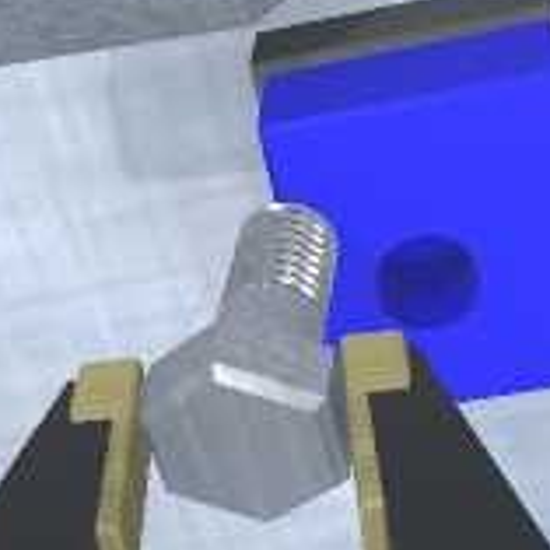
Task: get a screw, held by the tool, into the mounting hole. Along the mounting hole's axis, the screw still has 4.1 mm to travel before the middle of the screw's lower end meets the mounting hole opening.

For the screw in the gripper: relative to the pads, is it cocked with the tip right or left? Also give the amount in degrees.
10° right
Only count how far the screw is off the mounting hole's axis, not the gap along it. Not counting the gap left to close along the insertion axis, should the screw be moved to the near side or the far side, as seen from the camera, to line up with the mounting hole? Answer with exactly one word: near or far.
far
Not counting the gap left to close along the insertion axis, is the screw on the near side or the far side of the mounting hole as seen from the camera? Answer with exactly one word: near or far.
near
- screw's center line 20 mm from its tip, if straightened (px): (281, 325)
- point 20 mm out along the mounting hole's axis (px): (438, 367)
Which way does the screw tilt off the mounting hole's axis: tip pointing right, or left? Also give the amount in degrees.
6° right
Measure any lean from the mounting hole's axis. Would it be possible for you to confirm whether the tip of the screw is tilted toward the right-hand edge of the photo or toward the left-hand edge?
It is tilted toward the right-hand edge.
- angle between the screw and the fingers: 12°
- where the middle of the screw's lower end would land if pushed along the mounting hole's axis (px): (290, 227)
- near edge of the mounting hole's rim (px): (427, 235)
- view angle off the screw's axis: 36°
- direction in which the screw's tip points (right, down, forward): [0.13, -0.64, 0.76]
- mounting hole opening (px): (427, 283)
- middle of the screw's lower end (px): (289, 242)
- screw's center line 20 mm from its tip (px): (263, 353)
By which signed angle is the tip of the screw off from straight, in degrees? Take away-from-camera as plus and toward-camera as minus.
-10°
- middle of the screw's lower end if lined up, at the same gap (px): (429, 298)
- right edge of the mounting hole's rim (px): (480, 281)
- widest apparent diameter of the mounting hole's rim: 106 px
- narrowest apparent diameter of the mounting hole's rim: 93 px
